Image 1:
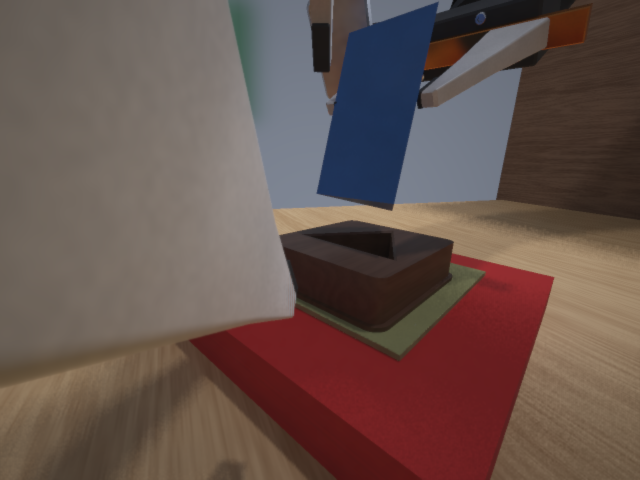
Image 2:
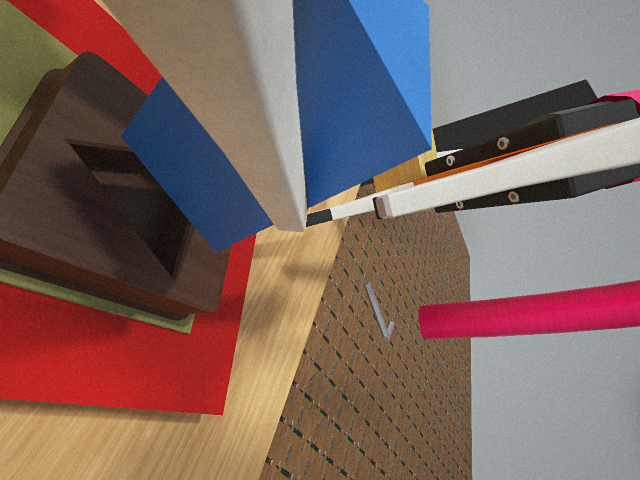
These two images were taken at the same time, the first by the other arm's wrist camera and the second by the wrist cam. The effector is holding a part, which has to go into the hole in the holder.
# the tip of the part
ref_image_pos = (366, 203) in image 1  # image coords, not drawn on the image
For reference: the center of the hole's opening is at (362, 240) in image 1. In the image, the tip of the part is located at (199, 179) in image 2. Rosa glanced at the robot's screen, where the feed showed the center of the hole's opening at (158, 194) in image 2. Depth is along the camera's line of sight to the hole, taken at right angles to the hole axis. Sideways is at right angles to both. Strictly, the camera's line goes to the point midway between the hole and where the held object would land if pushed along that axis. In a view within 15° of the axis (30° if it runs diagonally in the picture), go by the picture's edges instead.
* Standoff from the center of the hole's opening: 18 mm

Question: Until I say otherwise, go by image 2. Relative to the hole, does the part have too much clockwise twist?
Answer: Yes.

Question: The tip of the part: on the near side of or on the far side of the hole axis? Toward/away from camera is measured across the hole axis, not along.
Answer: Far side

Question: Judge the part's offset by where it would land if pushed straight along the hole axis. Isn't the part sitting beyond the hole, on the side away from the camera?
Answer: Yes
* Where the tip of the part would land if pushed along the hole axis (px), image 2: (163, 192)
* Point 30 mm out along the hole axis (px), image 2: (219, 170)
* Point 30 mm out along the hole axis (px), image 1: (367, 177)
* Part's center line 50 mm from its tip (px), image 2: (299, 98)
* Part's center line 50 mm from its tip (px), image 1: (389, 94)
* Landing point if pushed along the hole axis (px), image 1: (363, 241)
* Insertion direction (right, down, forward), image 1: [-0.04, 0.96, 0.26]

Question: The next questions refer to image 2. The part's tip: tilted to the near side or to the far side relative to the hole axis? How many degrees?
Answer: Far side, 10°

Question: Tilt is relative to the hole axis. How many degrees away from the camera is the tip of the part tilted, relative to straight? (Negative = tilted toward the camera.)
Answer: 10°

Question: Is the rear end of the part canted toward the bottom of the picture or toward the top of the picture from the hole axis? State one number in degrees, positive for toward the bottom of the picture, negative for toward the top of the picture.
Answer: -10

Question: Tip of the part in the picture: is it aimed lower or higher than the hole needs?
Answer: lower
